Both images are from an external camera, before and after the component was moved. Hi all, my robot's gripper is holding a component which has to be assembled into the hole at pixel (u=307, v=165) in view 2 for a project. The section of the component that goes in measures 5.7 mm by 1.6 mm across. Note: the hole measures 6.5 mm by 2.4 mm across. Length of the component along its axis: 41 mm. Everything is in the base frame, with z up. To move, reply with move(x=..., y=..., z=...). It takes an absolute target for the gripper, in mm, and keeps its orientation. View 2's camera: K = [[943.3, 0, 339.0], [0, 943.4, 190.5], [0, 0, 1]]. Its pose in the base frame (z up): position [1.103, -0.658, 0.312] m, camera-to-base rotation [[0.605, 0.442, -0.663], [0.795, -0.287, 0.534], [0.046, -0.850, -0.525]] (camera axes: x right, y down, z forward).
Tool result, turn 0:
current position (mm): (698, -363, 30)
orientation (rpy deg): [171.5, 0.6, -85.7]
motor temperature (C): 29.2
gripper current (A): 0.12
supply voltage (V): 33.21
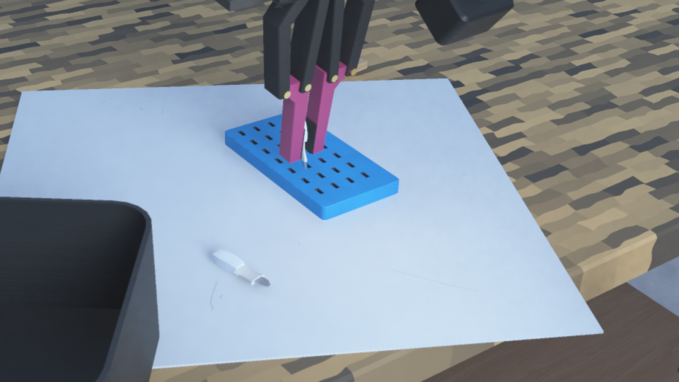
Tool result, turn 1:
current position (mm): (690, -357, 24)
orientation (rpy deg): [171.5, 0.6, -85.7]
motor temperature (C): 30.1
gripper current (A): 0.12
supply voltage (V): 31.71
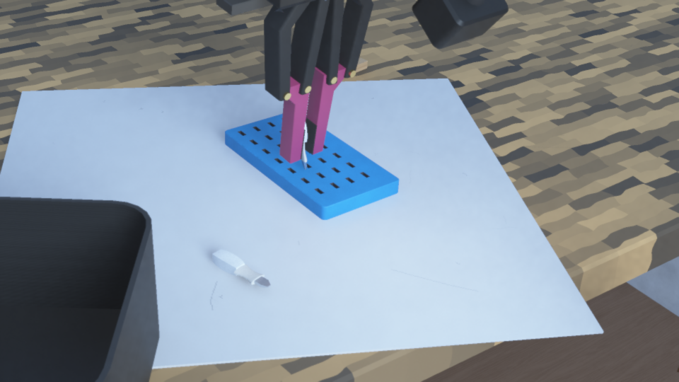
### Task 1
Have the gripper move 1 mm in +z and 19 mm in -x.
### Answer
move(x=671, y=-357, z=25)
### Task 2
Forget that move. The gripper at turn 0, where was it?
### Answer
(698, -363, 30)
